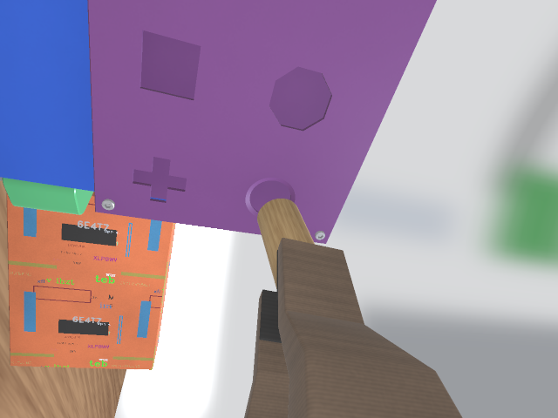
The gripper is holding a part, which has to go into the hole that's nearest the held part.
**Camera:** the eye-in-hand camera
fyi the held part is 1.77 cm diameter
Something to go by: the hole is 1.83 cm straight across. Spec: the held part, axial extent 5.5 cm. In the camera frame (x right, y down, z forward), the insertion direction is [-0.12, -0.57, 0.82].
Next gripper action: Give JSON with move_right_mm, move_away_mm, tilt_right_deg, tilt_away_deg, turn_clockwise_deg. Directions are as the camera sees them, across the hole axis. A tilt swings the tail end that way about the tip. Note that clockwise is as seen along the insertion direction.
{"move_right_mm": -1.9, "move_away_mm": -1.4, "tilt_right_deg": -6, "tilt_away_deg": -1, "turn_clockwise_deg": 0}
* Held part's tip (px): [278, 216]
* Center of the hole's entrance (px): [270, 199]
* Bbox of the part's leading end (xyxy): [257, 198, 298, 232]
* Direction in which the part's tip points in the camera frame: [-0.22, -0.56, 0.80]
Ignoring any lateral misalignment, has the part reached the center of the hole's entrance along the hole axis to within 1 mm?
No
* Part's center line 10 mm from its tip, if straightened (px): [281, 231]
